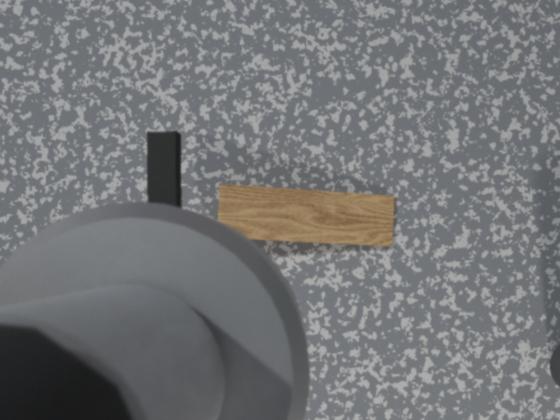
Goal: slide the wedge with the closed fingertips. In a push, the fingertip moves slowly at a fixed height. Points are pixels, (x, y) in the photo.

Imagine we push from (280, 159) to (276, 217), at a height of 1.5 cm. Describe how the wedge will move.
It slides, and turns counterclockwise by about 15° (seen from above).
